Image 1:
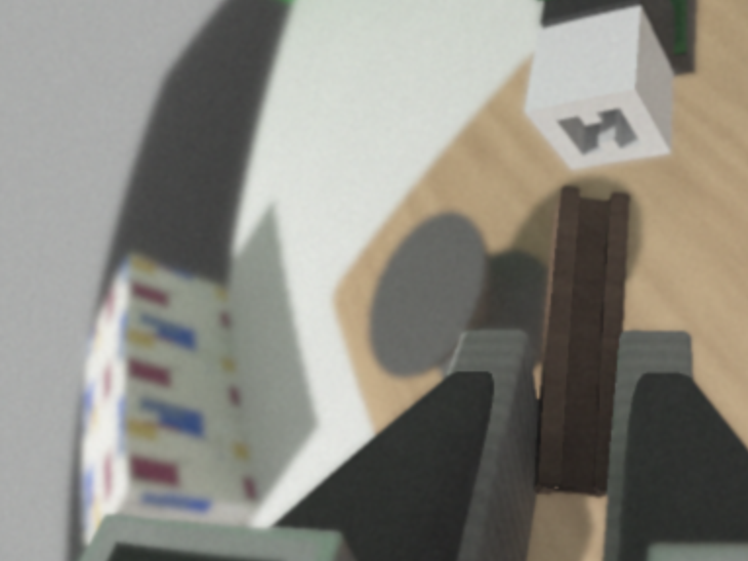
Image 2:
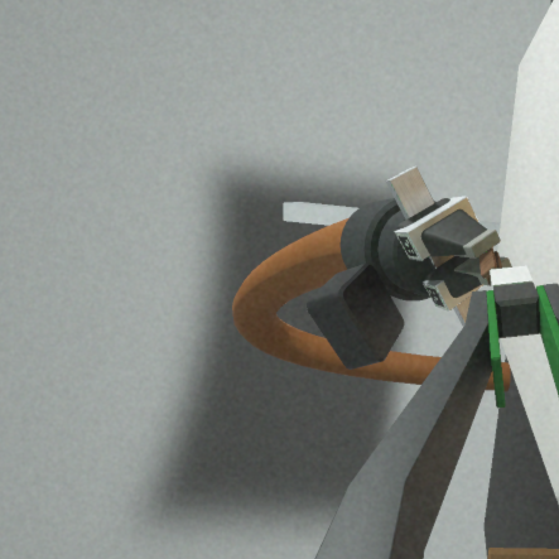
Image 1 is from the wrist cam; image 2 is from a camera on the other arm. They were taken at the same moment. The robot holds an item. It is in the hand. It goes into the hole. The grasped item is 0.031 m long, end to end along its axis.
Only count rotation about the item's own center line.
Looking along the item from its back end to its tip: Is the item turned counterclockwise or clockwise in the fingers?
Clockwise

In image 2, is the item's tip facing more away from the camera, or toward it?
Toward
